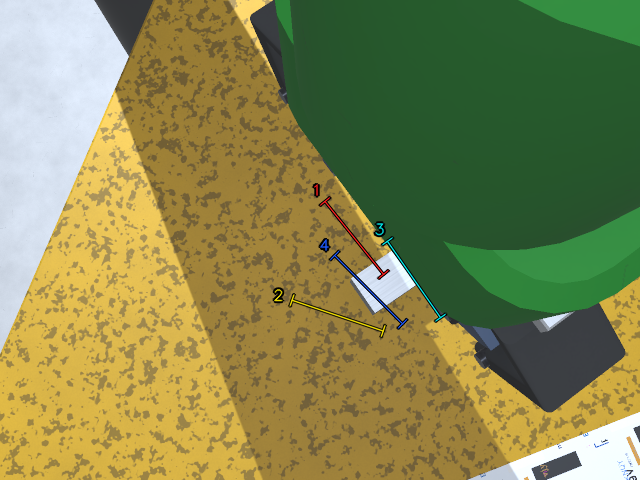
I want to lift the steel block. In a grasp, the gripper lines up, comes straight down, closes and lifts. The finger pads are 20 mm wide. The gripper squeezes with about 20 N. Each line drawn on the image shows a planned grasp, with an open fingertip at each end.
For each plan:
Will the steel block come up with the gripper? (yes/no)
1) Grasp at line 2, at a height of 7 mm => no
